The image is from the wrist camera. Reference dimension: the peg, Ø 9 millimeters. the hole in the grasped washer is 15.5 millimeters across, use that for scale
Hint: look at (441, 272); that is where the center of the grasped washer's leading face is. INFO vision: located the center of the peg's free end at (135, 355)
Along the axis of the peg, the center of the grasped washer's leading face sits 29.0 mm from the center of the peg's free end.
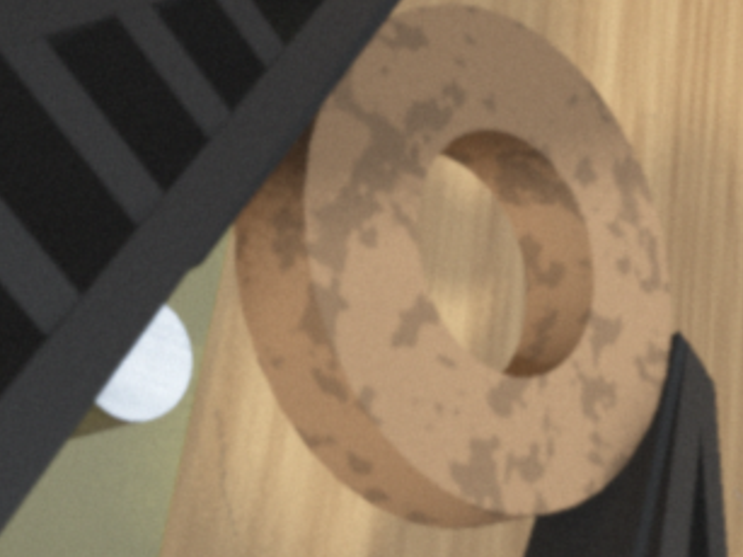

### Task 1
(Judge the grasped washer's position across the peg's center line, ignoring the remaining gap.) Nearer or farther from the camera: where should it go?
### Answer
farther
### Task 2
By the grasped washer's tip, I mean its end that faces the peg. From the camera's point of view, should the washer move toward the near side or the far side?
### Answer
Toward the far side.
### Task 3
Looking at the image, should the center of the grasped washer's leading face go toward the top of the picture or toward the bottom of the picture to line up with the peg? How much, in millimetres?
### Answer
Up, 0.3 mm
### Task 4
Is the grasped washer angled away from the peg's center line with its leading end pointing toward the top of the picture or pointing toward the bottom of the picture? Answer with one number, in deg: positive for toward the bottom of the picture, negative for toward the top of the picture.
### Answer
0
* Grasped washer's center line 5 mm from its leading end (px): (502, 254)
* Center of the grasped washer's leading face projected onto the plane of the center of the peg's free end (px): (129, 362)
